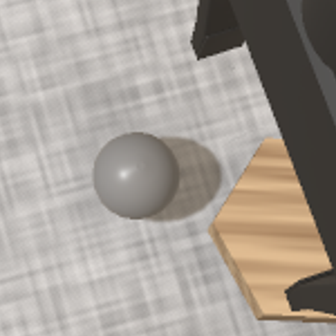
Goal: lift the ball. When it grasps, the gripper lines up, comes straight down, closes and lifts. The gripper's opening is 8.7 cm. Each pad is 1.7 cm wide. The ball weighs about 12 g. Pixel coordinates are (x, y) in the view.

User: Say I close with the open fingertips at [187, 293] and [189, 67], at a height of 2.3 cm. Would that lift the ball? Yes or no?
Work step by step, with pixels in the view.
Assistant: Way in: clear.
The fingers overlap it by 0.7 cm from their tips.
They meet a corner or a slope.
That's too steep for friction to hold.
Answer: No
